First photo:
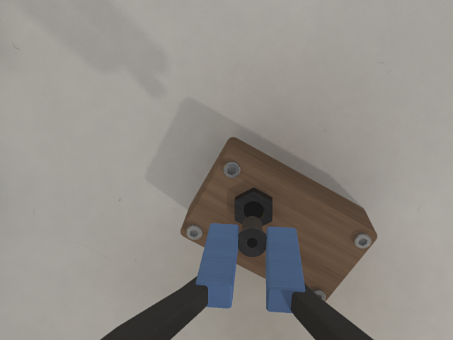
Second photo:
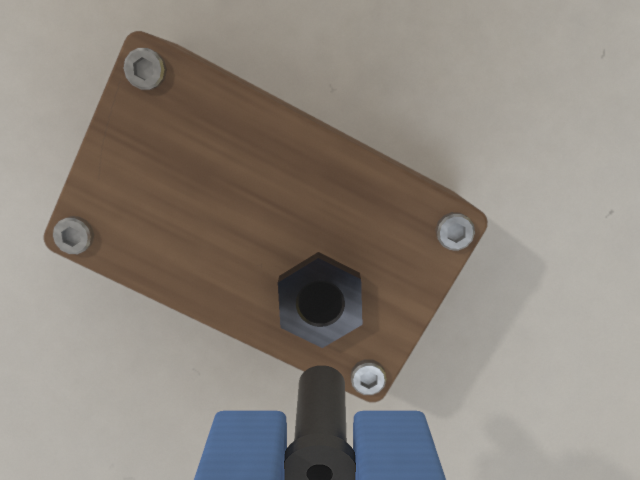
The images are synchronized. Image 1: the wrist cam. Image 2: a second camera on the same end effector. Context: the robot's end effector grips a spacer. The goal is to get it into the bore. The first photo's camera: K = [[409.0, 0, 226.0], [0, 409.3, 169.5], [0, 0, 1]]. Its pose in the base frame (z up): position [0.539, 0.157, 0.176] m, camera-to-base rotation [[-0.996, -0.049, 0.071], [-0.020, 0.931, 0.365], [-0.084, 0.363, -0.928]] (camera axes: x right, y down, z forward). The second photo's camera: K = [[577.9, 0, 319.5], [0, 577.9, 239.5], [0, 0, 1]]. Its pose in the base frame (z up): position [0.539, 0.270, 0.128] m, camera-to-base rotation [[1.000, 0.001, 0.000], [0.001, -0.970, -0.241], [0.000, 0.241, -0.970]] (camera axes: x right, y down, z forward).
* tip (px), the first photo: (252, 225)
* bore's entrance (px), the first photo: (253, 211)
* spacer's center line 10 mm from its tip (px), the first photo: (252, 235)
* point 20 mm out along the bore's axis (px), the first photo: (252, 236)
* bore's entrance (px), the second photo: (320, 303)
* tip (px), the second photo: (321, 384)
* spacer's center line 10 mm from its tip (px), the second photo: (320, 431)
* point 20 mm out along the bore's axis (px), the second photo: (320, 349)
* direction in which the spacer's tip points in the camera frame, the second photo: [0.02, -0.42, 0.91]
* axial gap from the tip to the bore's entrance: 0.0211 m
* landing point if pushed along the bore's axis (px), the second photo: (321, 329)
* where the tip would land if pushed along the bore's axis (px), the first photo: (253, 199)

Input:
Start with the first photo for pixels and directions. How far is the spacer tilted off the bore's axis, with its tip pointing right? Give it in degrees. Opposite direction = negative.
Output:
-1

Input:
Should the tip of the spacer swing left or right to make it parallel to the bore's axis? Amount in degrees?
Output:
1 degree right

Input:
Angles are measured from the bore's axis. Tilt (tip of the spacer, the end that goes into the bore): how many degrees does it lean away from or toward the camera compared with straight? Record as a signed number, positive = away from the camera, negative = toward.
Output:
11°

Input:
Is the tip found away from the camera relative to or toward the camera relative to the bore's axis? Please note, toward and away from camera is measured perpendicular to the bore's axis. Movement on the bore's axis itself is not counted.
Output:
toward

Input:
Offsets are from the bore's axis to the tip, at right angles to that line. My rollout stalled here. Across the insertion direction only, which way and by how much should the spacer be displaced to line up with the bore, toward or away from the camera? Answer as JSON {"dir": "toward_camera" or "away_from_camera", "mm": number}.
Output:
{"dir": "away_from_camera", "mm": 5.1}

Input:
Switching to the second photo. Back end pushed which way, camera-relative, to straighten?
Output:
Toward the camera.

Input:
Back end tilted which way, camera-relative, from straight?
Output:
Away from the camera.
